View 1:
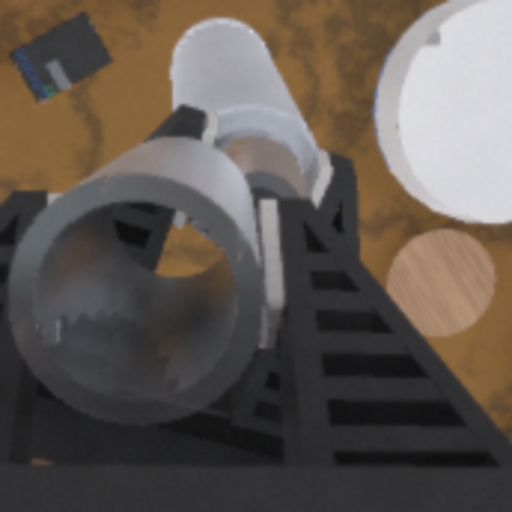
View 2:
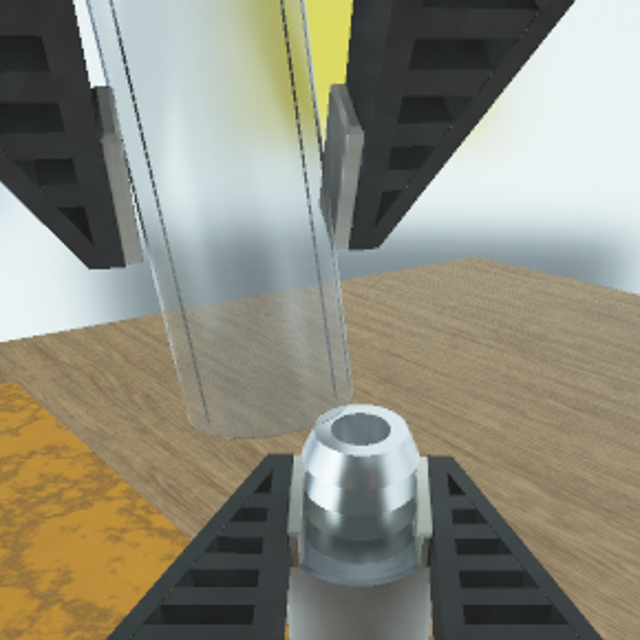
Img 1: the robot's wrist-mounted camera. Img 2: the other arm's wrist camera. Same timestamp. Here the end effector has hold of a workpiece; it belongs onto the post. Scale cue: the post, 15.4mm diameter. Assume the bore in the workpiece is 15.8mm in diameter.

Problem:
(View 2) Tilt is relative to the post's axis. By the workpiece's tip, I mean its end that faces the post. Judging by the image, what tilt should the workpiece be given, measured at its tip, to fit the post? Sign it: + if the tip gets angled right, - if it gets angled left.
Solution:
-6°
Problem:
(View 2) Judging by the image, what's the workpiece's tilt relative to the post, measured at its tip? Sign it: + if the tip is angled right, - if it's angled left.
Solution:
6°
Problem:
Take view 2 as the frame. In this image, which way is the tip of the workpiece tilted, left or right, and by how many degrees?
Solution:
Right, 6 degrees
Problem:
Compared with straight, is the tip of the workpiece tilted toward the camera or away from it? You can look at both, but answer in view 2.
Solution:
The tip is tilted 9° toward the camera.
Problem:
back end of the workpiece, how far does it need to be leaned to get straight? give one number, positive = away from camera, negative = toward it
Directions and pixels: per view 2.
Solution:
-9°
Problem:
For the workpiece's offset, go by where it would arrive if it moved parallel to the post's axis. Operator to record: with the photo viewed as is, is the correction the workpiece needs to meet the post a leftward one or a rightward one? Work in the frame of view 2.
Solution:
Rightward
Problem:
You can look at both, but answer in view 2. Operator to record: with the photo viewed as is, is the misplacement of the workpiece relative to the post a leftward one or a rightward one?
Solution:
Leftward
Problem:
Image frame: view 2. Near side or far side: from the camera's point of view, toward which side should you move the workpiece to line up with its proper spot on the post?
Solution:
Far side
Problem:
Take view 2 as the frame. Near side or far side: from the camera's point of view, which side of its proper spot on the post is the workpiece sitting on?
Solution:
Near side
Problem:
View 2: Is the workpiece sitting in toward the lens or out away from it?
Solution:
in
